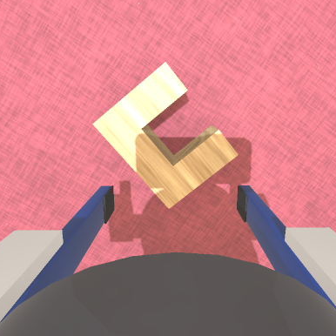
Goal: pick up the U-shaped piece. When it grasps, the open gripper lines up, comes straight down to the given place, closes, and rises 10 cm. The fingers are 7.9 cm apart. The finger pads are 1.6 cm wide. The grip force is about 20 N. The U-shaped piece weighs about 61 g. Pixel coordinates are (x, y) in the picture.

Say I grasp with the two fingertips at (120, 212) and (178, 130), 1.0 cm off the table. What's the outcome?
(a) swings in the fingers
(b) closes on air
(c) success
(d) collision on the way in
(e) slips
c
